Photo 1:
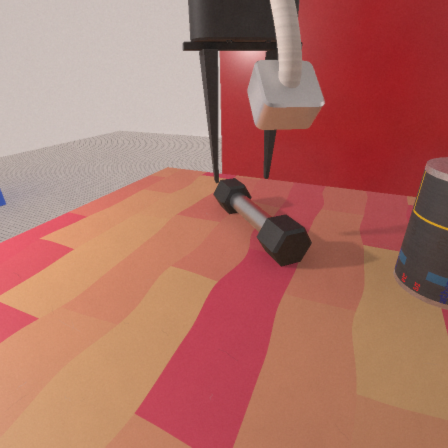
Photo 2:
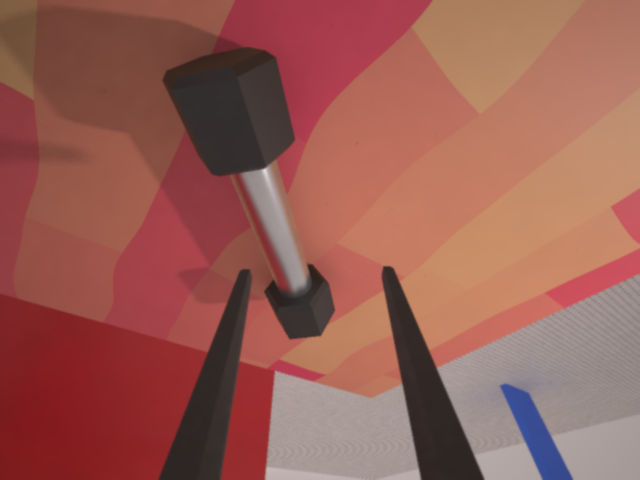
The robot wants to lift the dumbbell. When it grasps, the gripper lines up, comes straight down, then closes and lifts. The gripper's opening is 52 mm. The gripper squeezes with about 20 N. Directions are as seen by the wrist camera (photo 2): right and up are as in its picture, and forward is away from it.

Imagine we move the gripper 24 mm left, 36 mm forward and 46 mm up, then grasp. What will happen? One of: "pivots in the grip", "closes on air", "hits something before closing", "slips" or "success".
pivots in the grip

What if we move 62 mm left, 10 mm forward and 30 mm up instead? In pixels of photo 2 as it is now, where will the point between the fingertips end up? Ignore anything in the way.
(173, 199)

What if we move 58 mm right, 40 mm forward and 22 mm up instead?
(425, 222)

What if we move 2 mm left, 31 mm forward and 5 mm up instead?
(313, 255)

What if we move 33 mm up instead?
(316, 189)

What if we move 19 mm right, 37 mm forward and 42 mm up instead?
(353, 183)

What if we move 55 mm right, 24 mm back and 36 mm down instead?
(490, 392)
